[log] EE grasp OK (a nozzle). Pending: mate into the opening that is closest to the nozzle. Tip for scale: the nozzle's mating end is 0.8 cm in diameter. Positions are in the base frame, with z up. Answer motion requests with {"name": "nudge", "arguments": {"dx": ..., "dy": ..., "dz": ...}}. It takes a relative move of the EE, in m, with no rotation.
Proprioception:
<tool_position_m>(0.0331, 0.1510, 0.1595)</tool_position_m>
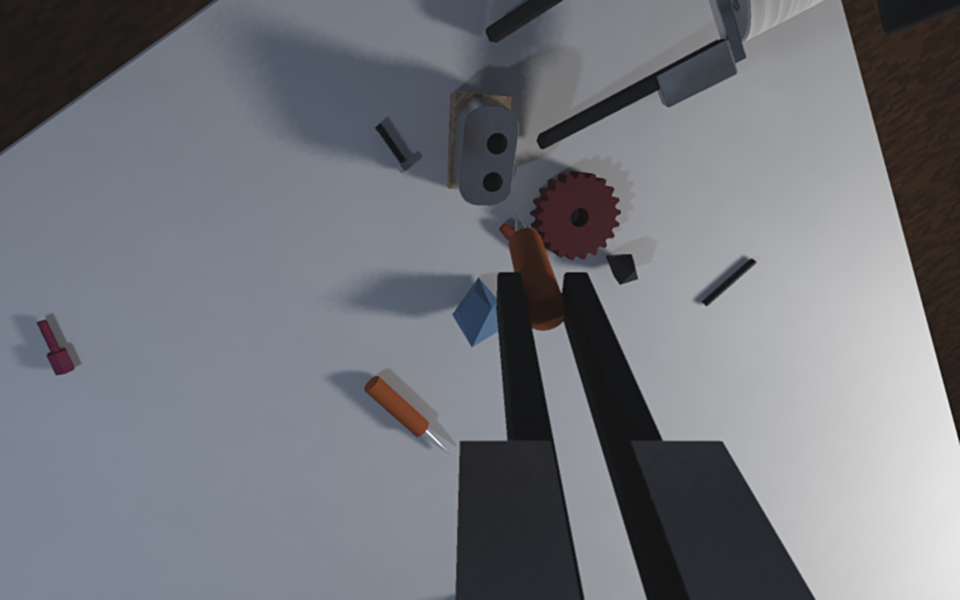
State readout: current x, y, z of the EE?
(0.0331, 0.1510, 0.1595)
